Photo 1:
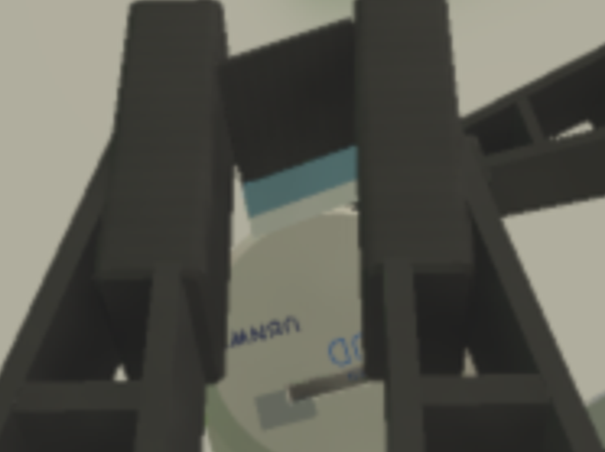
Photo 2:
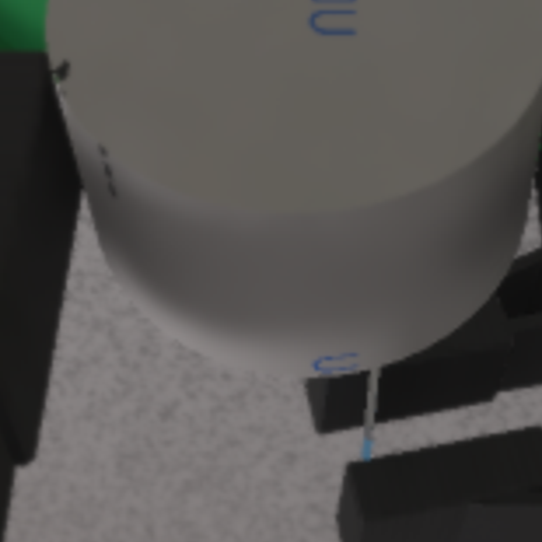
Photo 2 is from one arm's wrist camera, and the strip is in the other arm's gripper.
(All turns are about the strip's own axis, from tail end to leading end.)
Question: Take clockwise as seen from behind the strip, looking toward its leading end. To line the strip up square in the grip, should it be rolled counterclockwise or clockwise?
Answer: Clockwise
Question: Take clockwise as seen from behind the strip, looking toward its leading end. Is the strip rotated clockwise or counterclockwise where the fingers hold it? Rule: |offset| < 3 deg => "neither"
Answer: Counterclockwise
